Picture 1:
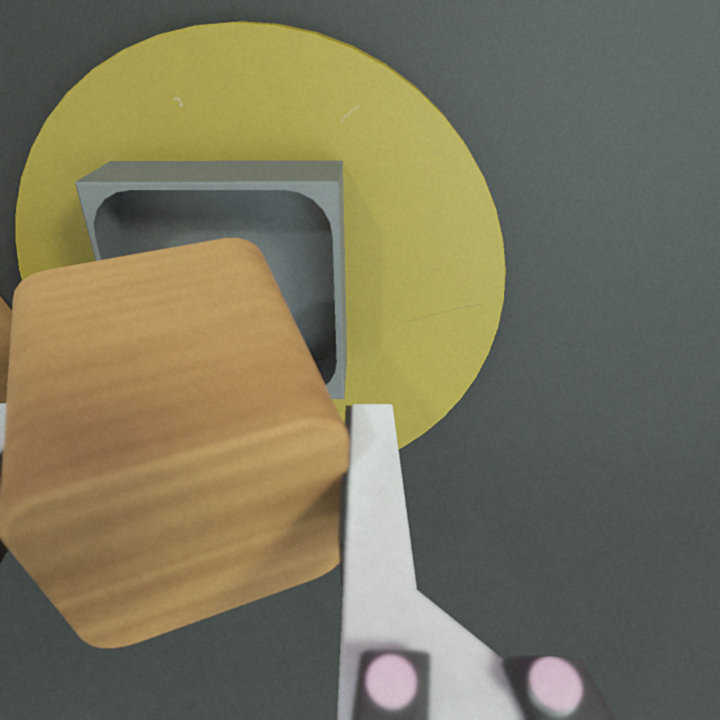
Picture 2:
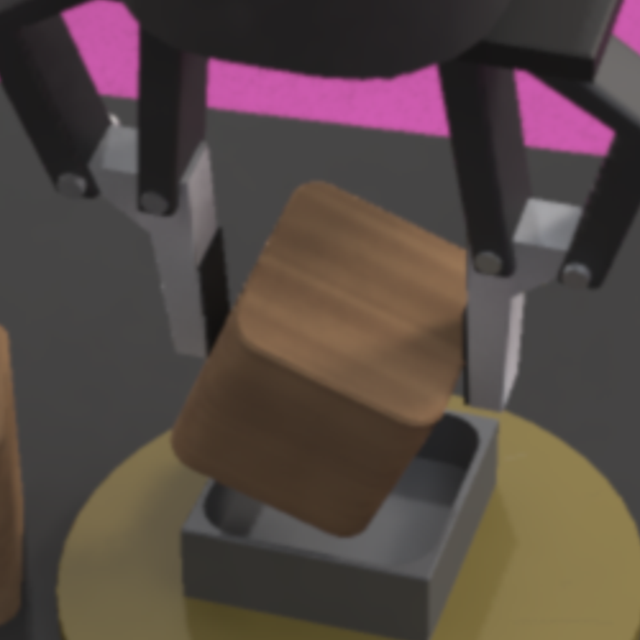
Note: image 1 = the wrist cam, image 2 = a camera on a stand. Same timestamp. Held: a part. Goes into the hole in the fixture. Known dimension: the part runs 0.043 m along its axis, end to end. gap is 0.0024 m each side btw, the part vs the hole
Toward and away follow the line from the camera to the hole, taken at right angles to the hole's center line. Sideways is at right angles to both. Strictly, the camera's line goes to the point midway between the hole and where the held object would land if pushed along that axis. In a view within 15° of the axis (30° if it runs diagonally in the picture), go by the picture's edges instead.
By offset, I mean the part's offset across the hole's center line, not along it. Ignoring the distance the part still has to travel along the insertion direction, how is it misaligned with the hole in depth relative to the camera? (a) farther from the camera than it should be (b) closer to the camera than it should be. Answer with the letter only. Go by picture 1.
a
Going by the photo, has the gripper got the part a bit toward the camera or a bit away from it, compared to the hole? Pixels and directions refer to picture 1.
A bit away from the camera, 6.4 mm.
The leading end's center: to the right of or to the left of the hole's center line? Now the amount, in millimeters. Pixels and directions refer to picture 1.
left, 5.6 mm
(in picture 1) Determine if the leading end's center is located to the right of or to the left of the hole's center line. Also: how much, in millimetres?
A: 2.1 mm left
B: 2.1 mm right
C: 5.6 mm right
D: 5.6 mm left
D
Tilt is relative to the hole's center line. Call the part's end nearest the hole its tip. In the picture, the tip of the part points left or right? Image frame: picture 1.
left
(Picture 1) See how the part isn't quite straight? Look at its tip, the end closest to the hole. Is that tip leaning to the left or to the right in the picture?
Left
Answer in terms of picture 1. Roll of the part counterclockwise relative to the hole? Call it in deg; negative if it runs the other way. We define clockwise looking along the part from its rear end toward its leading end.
0
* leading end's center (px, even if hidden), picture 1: (164, 344)
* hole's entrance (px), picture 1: (223, 302)
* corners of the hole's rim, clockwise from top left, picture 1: (83, 190), (331, 189), (337, 395), (135, 393)
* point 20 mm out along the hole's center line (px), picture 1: (196, 354)
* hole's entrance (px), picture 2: (344, 472)
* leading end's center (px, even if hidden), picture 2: (297, 420)
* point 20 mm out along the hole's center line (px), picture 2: (343, 390)
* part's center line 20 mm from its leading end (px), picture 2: (329, 366)
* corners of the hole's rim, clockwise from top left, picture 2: (270, 378), (490, 421), (424, 573), (189, 526)
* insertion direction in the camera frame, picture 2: [-0.07, 0.82, 0.57]
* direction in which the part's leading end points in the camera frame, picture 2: [-0.39, 0.55, 0.73]
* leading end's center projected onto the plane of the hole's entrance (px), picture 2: (298, 471)
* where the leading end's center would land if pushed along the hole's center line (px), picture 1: (183, 312)
